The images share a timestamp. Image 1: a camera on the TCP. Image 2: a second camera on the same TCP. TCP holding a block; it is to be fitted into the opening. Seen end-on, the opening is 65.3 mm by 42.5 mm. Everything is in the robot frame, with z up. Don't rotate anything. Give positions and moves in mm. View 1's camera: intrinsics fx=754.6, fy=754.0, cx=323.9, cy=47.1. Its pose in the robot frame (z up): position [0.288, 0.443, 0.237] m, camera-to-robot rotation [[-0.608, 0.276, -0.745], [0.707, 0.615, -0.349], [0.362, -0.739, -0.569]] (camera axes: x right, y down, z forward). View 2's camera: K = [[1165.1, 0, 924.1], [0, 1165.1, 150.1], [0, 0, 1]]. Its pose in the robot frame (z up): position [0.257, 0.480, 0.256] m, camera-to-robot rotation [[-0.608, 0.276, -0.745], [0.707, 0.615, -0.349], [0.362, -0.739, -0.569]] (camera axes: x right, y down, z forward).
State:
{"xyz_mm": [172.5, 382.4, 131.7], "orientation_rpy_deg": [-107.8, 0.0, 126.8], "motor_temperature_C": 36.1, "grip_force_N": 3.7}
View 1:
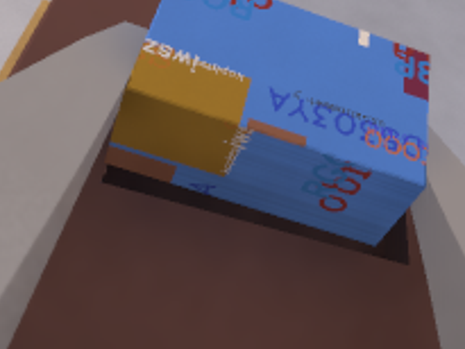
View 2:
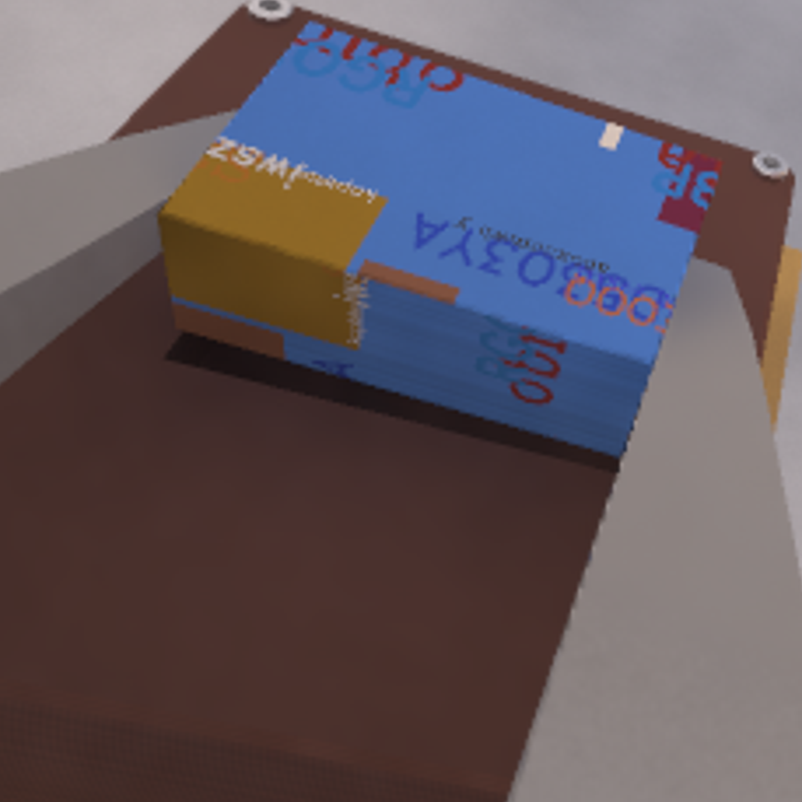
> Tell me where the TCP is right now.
[172.5, 382.4, 131.7]

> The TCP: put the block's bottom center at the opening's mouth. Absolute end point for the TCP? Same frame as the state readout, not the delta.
[169.9, 385.0, 128.9]
